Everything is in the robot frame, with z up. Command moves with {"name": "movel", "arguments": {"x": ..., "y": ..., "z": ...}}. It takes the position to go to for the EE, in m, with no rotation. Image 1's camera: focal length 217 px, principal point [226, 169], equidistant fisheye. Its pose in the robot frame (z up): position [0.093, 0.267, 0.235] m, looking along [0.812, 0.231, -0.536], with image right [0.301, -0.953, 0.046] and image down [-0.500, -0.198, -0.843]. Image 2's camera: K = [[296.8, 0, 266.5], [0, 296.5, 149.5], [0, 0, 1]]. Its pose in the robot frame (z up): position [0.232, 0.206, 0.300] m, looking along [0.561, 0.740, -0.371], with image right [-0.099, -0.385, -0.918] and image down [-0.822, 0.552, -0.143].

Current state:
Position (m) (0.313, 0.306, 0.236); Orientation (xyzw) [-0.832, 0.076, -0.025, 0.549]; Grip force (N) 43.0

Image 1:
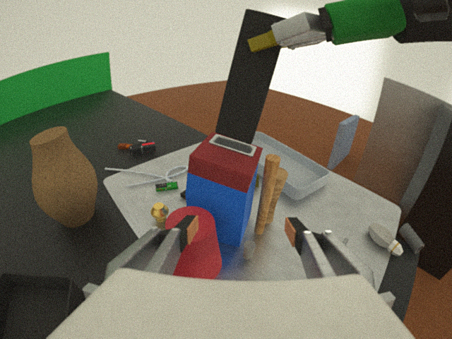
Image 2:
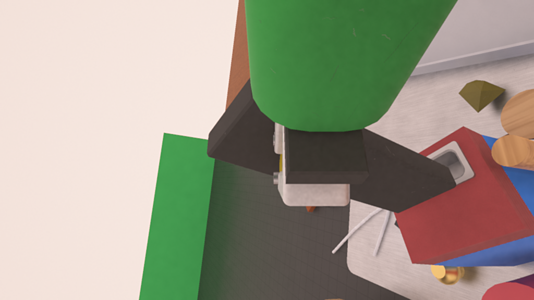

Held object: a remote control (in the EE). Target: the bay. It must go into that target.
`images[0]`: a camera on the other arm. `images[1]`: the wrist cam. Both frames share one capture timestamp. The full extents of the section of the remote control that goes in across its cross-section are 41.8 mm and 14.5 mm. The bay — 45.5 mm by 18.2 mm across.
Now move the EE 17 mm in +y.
{"name": "movel", "arguments": {"x": 0.313, "y": 0.323, "z": 0.236}}
